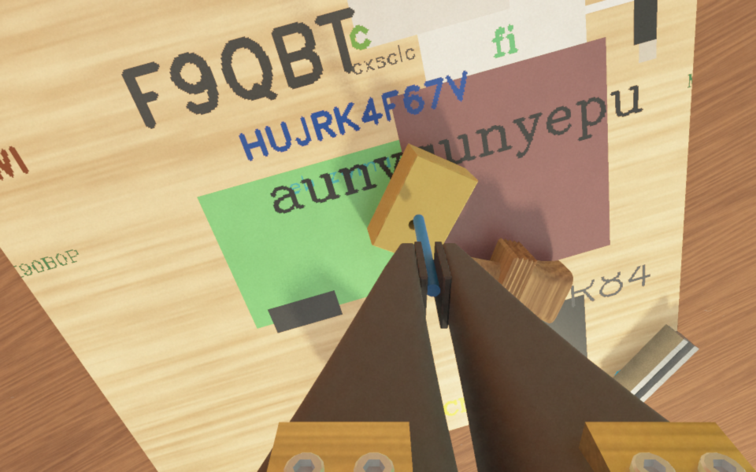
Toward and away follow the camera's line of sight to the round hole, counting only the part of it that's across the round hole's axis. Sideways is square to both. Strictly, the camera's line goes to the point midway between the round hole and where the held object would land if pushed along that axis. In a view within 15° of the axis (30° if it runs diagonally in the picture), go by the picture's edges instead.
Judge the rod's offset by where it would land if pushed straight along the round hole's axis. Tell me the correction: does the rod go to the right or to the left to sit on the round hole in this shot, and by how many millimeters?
To the left, 3 millimeters

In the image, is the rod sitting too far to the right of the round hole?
Yes

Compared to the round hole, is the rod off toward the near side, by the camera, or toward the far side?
Toward the near side, 4 mm.

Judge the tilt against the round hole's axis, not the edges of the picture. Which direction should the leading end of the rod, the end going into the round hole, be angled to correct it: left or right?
left

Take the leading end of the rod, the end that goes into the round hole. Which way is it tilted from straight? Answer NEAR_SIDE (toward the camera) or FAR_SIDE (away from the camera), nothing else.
FAR_SIDE

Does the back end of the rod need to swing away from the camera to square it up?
Yes

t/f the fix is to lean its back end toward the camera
false
